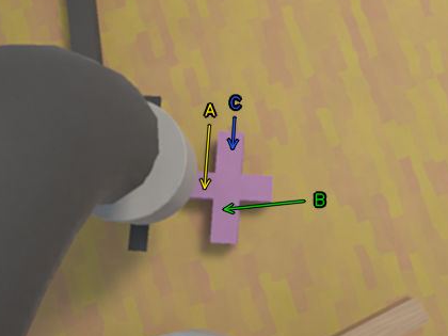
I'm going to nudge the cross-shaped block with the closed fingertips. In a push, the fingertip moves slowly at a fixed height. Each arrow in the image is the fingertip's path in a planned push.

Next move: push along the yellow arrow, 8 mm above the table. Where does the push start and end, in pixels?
From [209, 125] to [204, 188]

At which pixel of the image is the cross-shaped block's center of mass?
[228, 187]

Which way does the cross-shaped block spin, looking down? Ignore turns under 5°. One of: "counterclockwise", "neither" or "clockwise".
counterclockwise
